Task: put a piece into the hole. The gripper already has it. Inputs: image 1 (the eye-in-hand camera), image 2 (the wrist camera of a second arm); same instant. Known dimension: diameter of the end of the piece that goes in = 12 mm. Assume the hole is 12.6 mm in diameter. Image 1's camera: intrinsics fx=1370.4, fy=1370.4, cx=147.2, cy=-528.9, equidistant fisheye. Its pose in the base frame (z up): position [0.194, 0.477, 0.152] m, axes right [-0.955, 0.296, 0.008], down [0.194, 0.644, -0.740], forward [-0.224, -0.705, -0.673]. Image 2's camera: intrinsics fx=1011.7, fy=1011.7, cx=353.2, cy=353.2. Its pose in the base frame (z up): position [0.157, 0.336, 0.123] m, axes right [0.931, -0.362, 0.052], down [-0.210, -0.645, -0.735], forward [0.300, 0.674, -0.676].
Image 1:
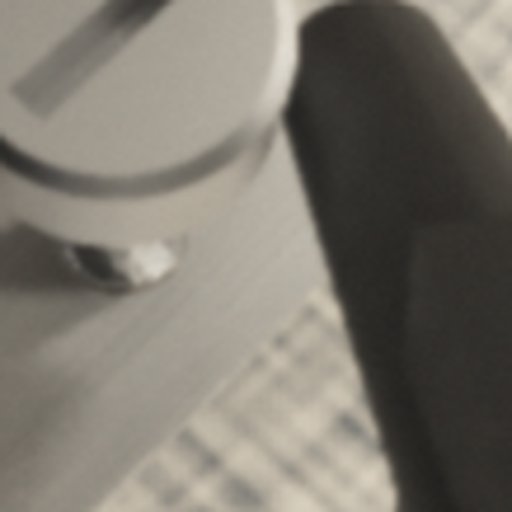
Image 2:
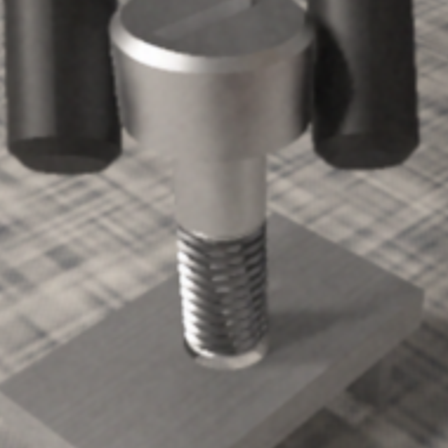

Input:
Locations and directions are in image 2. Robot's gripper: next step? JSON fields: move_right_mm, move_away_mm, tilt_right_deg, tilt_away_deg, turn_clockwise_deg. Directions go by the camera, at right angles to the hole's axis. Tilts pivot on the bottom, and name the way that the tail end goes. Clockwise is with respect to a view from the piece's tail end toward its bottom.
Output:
{"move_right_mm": 0.1, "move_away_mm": 0.0, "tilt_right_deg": 0, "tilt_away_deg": 0, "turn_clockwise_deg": 0}
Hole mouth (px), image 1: (120, 232)
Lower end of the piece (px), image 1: (121, 229)
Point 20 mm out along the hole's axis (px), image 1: (118, 166)
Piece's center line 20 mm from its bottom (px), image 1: (119, 162)
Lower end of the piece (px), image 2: (226, 333)
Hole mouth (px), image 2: (227, 339)
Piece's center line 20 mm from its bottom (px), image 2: (221, 217)
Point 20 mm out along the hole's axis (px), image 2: (222, 224)
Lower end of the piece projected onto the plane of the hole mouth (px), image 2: (226, 339)
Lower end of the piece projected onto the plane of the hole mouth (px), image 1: (121, 232)
